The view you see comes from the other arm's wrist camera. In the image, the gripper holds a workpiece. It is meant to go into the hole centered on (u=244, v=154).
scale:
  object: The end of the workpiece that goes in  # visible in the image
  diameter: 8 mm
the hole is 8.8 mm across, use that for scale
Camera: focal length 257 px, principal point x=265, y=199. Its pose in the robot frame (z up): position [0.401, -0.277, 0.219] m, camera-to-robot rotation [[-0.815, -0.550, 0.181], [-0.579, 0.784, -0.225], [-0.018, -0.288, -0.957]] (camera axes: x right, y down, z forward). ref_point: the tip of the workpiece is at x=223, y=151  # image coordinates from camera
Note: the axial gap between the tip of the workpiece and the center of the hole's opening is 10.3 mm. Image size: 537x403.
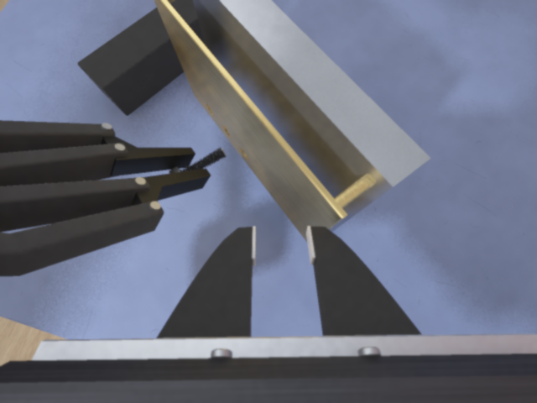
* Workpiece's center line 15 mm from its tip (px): x=203, y=163
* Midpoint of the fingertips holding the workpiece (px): x=196, y=167
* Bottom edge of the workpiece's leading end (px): x=226, y=157
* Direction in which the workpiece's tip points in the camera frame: [0.84, -0.53, 0.16]
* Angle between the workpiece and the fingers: 43°
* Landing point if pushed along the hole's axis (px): x=236, y=143
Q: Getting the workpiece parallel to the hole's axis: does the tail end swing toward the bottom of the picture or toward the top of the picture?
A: Down
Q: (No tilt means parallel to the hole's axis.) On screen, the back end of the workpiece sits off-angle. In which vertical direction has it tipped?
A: Up
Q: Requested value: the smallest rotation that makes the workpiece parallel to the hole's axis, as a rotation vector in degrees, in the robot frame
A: [-1, 0, 3]
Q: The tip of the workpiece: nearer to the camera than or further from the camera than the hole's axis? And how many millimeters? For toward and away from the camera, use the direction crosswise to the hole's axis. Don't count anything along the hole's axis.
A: Can't tell exactly from this view: probably between 0.0 mm and 15.0 mm further. A closer look or another angle would help.
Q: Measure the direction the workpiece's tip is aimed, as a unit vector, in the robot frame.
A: [-0.36, -0.93, -0.02]
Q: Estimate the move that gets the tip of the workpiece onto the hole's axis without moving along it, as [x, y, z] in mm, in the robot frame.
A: [-8.2, 2.8, -1.6]
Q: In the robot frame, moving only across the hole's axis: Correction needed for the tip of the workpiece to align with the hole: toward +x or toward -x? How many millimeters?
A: 8.2 mm -x
